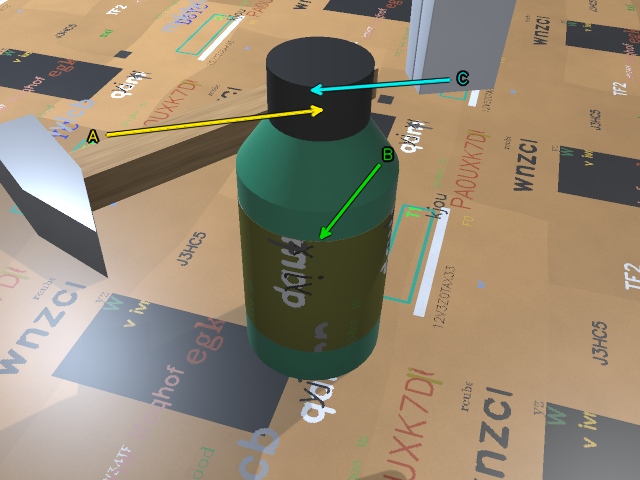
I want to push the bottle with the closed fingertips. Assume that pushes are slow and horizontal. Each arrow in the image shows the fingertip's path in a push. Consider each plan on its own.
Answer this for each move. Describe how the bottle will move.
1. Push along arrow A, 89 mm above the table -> It starts to tip over.
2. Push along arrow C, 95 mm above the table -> It starts to tip over.
